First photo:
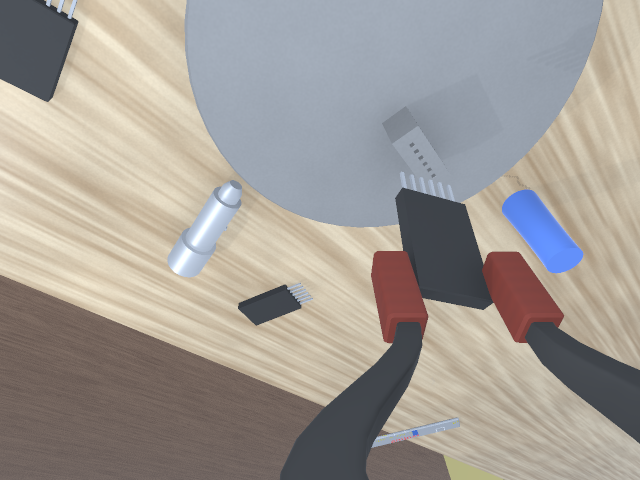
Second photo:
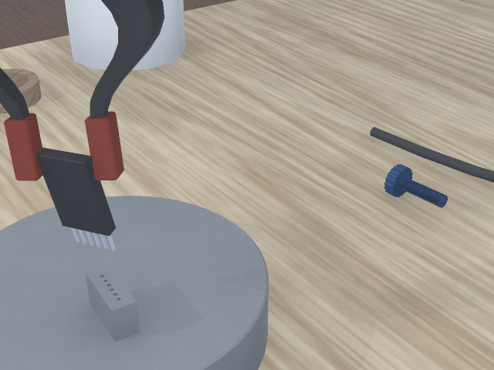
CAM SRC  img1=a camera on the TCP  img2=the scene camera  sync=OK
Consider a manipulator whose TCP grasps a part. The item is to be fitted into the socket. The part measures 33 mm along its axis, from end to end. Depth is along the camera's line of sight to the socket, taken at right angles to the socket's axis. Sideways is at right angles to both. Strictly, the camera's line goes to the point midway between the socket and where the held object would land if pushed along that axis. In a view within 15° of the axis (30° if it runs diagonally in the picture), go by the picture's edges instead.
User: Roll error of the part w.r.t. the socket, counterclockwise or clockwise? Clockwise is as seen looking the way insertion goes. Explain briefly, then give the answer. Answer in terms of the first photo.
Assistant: Across its leading end, its midline runs from (400, 172) to (449, 186)
Matched to the socket, that would run from (412, 162) to (437, 195)
So it's rolled about 34° counterclockwise
Answer: counterclockwise

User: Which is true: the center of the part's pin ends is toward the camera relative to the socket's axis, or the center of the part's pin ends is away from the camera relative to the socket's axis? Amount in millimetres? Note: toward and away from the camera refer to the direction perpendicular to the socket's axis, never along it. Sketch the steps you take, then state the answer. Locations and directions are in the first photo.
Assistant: The first photo: leading end at (425, 179), socket at (423, 161)
The second photo: leading end at (95, 245), socket at (110, 287)
Let g be the gap along the axis, d the offset away from the first photo's camera, and s the offset to the right in the first photo
s ≈ -1.8 mm
In the first photo it looks 4.1 mm out along the axis: 0.6 g + 0.8 d + 0.01 s = 4.1
In the second photo it looks 12.6 mm out along the axis: 0.79 g - 0.6 d + 0.14 s = 12.6
Solving: g = 12.9 mm, d = -4.5 mm
Answer: toward, 4.5 mm

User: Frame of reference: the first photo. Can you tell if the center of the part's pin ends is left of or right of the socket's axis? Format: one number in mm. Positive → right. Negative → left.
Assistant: -1.8

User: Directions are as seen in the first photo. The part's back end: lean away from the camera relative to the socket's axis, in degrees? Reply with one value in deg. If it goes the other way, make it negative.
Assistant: +4

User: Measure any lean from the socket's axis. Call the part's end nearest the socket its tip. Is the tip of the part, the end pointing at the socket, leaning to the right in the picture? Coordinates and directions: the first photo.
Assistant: Yes

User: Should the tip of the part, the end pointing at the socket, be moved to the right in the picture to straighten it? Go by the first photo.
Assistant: No

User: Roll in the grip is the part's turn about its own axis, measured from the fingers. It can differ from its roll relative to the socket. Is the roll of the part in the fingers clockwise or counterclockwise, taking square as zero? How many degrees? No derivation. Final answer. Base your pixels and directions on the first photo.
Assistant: clockwise, 17 deg
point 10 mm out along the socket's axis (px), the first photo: (435, 181)
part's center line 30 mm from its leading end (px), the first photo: (449, 285)
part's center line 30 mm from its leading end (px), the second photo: (66, 164)
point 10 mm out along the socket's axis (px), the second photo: (107, 259)
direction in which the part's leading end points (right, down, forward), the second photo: [0.13, 0.78, 0.62]
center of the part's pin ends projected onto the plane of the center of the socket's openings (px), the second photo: (100, 280)
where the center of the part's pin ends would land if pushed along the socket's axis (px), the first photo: (410, 152)
